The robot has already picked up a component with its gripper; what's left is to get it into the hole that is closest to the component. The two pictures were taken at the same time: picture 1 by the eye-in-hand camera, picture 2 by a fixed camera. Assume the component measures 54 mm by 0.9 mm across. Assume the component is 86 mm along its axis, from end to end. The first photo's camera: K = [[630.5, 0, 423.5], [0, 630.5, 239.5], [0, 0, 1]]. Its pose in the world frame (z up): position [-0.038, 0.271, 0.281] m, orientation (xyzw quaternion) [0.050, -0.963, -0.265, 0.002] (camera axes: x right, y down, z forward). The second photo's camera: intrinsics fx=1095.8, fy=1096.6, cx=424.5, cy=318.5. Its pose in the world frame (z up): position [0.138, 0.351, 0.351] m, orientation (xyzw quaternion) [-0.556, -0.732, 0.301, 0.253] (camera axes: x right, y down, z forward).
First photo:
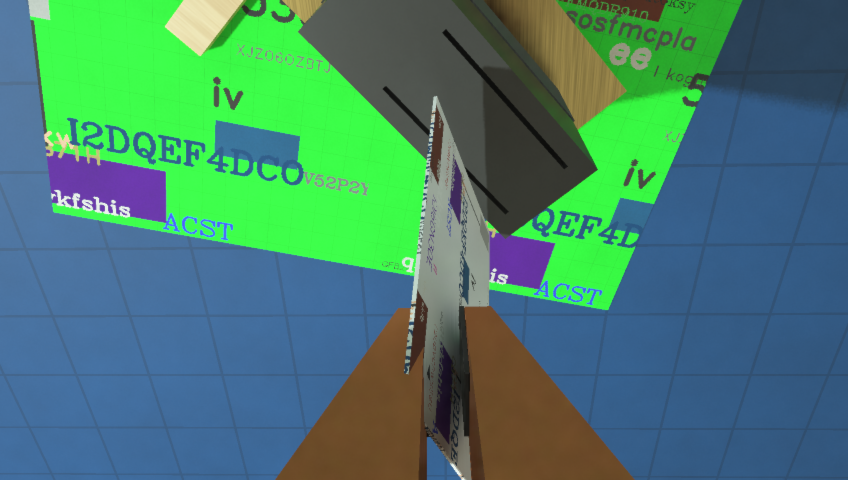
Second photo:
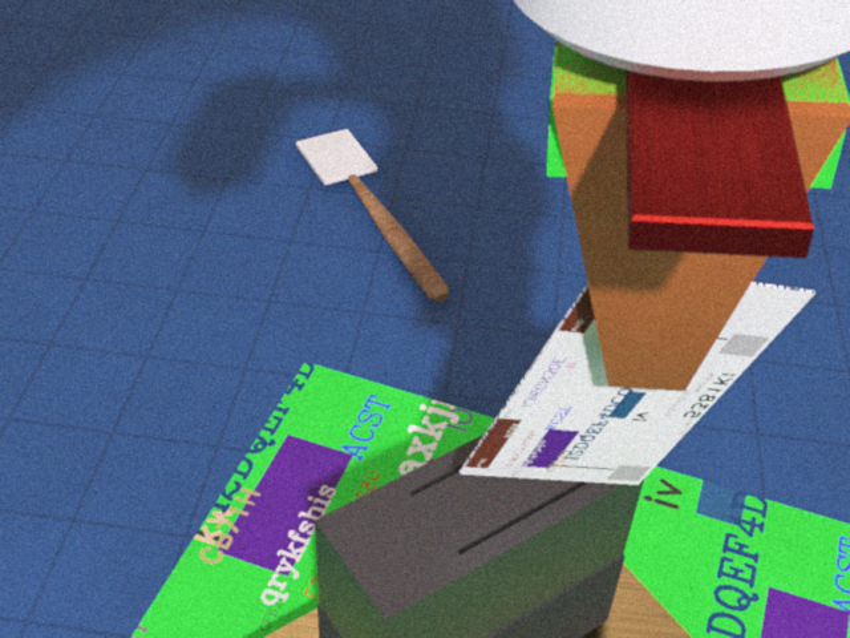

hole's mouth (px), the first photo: (448, 153)
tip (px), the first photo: (464, 171)
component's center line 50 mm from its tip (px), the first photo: (457, 313)
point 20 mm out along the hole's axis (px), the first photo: (449, 182)
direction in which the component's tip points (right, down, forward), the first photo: [0.07, -0.75, 0.66]
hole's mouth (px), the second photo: (539, 507)
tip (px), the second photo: (551, 478)
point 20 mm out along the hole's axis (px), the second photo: (547, 461)
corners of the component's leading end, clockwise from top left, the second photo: (464, 471), (632, 482), (633, 484), (464, 474)
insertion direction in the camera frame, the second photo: [-0.03, 0.72, 0.69]
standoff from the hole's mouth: 8 mm
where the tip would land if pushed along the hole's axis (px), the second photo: (548, 495)
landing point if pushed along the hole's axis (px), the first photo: (463, 160)

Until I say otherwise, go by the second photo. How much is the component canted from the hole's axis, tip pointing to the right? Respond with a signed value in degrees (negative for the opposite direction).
-18

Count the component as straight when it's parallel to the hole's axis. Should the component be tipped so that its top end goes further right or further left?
left

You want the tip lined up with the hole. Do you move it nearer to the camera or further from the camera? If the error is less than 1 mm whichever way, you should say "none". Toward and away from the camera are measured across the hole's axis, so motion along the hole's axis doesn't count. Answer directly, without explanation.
nearer

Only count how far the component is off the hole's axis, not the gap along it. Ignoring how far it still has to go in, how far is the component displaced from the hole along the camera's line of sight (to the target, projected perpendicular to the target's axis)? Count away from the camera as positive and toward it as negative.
+5 mm

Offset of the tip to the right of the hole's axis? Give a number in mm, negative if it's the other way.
2

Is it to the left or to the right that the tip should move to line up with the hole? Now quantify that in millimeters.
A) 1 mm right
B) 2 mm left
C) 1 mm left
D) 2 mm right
B

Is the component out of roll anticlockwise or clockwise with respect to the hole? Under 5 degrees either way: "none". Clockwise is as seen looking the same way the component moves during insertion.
clockwise

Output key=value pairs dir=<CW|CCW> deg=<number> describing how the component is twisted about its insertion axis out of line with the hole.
dir=CW deg=25

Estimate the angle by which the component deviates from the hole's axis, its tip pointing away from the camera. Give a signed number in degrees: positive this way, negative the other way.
2

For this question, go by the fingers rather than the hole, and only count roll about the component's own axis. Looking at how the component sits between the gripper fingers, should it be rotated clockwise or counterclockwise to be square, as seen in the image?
Clockwise

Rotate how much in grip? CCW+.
-17°
